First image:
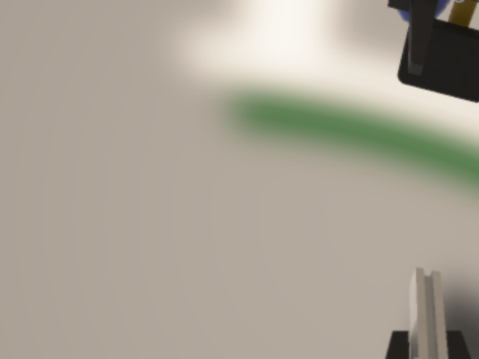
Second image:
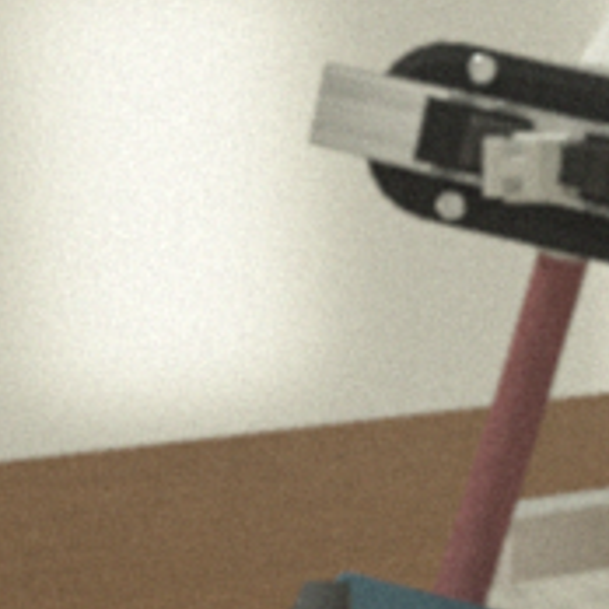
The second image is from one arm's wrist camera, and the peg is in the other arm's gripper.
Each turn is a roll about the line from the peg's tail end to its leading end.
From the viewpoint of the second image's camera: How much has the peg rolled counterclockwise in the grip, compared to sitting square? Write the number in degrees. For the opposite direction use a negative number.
14
